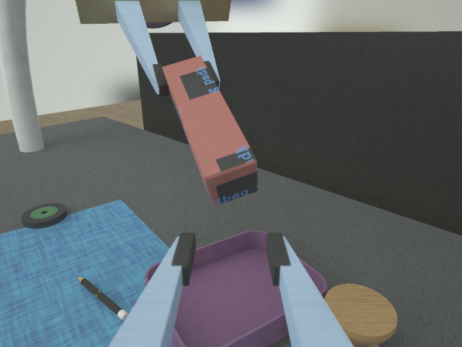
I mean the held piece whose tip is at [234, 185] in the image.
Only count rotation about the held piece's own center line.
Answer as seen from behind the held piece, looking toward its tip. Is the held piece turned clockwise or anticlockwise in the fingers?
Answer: clockwise
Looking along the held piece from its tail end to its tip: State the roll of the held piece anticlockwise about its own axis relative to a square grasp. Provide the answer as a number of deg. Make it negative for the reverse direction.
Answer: -14
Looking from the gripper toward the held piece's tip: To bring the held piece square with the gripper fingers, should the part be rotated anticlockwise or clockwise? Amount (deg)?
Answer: 14 degrees anticlockwise
